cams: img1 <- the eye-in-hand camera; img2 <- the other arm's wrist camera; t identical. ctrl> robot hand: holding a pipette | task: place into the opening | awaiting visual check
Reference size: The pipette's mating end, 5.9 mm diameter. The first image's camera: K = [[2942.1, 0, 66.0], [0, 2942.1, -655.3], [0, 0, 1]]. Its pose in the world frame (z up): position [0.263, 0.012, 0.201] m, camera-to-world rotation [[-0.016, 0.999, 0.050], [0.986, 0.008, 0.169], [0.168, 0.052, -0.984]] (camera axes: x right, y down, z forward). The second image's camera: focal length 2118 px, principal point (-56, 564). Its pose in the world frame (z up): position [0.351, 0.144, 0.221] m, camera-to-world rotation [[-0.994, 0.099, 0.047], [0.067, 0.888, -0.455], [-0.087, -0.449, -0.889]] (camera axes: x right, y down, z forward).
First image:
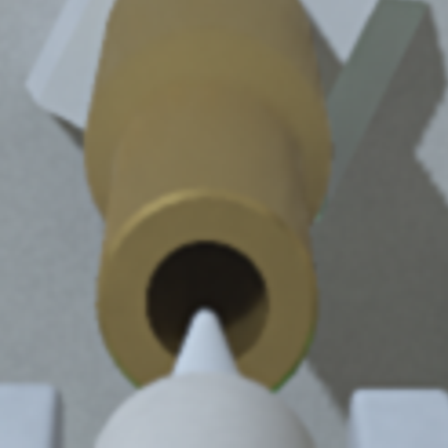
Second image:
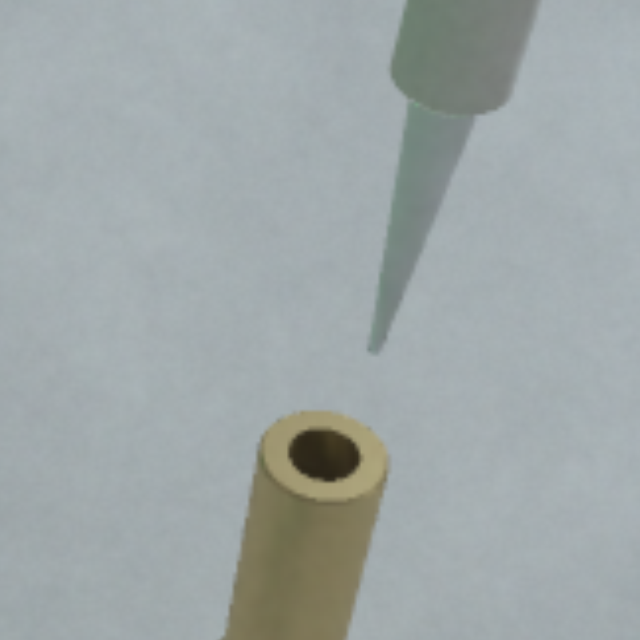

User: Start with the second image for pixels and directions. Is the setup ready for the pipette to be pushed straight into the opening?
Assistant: No. Tilt the pipette's back end 2° to the left, pivoting on its leading end. Shift the pipette 2 mm to the left and 1 mm nearer to the camera. Then guide it straight in.
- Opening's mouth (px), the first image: (207, 303)
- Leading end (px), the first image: (205, 323)
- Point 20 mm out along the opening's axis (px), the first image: (206, 414)
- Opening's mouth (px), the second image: (324, 454)
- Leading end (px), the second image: (374, 350)
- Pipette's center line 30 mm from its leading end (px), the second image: (452, 73)
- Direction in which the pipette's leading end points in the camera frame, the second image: [-0.05, 0.64, 0.77]
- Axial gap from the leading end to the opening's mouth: 13 mm
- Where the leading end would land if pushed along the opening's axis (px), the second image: (350, 452)
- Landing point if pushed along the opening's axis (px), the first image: (206, 256)
